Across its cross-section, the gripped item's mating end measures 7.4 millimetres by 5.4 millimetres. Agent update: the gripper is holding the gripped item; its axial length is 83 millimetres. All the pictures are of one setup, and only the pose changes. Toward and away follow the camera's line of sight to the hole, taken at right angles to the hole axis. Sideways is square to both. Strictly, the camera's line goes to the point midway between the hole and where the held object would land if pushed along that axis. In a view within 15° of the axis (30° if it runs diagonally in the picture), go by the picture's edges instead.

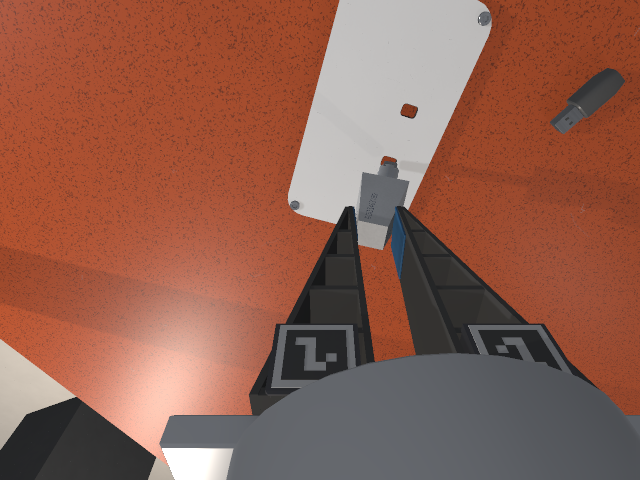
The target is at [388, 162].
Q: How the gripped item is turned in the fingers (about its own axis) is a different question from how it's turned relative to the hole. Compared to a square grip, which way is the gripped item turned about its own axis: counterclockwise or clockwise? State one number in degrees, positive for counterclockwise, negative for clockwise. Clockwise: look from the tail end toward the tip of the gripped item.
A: -7.3
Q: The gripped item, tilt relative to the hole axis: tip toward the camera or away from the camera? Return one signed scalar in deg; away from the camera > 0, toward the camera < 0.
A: 9.0
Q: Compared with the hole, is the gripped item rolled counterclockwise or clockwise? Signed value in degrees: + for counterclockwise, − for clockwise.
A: 9.8
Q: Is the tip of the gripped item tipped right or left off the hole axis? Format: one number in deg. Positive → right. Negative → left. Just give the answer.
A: 10.0
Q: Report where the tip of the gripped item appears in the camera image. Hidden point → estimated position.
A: [390, 166]

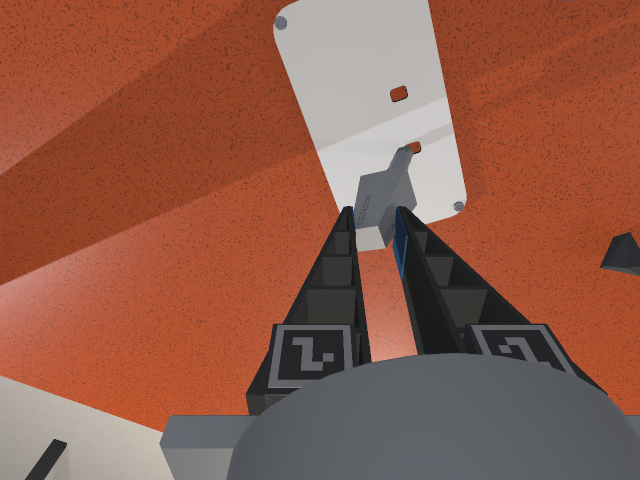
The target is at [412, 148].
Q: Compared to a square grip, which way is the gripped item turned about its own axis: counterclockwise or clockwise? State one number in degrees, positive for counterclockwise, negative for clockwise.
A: 21.8
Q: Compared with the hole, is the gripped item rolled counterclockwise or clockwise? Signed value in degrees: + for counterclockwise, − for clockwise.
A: 0.9
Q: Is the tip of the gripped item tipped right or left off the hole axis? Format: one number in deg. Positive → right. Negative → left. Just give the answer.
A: 16.9
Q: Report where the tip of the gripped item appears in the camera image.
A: [405, 151]

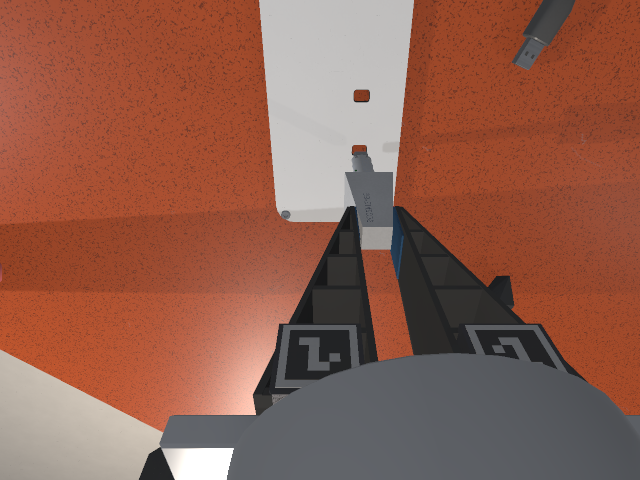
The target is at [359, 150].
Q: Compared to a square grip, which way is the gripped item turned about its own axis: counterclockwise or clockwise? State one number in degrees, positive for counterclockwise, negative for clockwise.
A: 0.0
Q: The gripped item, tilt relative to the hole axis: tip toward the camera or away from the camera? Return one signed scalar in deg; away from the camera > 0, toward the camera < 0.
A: 0.0
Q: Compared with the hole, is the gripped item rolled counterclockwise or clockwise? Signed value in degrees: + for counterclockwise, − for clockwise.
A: 0.0
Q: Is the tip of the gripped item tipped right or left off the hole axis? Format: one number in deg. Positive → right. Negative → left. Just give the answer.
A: 0.0
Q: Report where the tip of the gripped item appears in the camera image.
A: [360, 156]

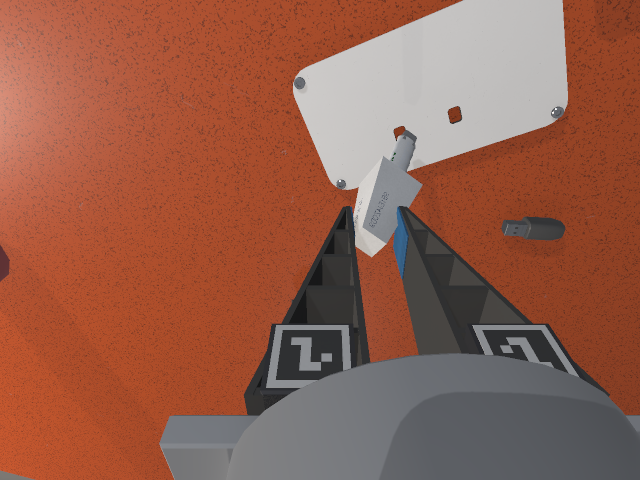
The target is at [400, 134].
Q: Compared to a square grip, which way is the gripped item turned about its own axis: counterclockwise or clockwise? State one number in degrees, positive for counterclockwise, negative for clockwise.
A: -29.8
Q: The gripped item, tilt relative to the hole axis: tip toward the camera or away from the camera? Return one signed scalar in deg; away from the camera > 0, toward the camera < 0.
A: -1.9
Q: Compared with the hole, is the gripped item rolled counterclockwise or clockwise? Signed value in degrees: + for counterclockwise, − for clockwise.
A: 36.8
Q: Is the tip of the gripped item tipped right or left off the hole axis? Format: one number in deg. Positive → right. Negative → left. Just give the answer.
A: 17.6
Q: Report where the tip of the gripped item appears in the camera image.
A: [408, 137]

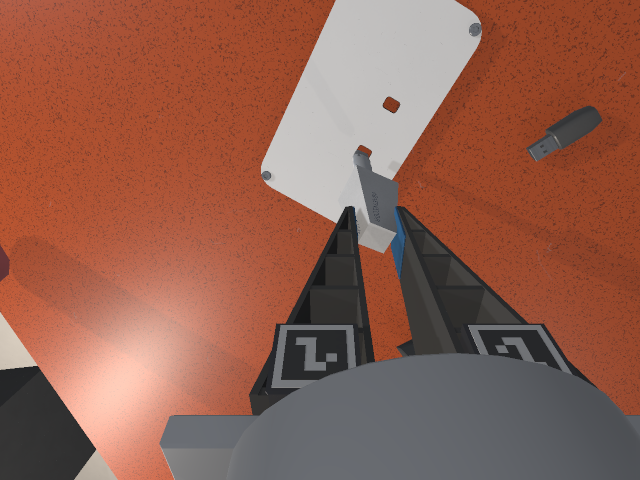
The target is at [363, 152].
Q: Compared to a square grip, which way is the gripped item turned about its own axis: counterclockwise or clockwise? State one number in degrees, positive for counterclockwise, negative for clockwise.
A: -24.4
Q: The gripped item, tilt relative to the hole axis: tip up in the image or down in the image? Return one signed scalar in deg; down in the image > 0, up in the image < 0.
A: -6.8
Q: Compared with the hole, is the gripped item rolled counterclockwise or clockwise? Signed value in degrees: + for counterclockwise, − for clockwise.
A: 3.1
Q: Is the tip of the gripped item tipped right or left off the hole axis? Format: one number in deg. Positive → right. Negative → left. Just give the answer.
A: -7.6
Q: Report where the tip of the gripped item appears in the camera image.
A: [360, 156]

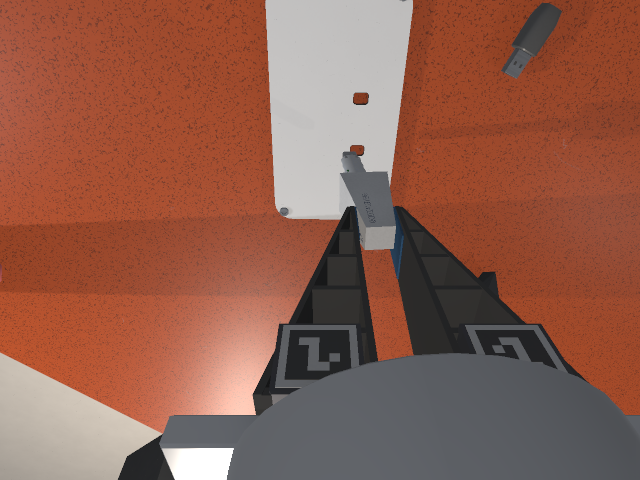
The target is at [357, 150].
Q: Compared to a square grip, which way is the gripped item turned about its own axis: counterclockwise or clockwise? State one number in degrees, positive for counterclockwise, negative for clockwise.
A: 0.0
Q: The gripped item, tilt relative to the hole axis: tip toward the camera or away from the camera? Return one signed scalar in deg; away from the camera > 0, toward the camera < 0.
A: -0.8
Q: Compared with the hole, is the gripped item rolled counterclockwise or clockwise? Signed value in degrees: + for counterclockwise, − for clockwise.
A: 1.9
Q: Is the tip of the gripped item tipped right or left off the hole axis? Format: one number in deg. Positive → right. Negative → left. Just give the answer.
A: -2.7
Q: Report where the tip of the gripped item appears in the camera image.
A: [349, 156]

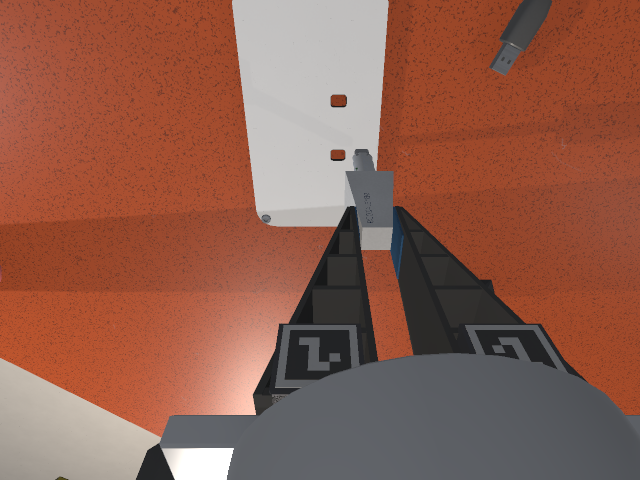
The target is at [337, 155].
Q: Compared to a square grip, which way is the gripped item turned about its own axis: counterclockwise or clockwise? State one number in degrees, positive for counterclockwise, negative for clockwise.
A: 0.0
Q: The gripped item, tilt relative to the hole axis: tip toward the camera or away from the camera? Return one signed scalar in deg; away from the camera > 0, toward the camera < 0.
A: -0.6
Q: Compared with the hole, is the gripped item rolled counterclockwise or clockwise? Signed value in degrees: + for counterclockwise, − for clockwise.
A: 0.0
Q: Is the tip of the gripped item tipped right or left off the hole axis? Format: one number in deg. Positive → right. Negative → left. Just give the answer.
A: 0.3
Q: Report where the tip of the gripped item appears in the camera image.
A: [361, 153]

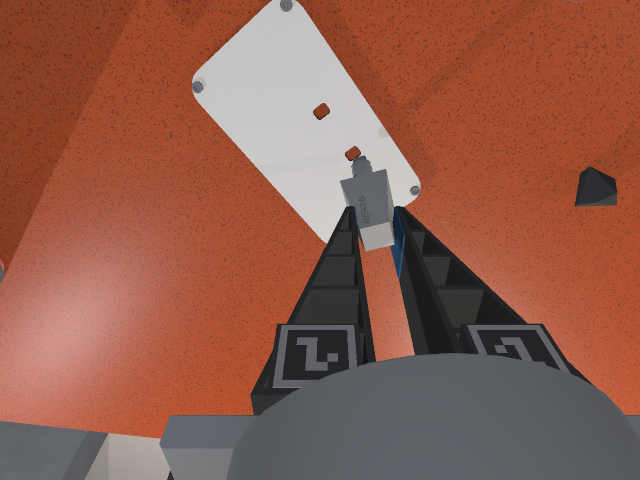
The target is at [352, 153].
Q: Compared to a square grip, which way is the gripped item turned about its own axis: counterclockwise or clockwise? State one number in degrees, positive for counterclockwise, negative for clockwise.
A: 15.5
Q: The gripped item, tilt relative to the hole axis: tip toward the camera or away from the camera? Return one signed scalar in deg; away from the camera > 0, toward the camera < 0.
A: 1.9
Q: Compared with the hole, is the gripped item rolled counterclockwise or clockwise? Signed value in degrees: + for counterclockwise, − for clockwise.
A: -21.6
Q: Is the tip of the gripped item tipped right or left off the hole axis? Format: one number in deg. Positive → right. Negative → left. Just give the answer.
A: -0.8
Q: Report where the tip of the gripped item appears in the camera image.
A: [359, 161]
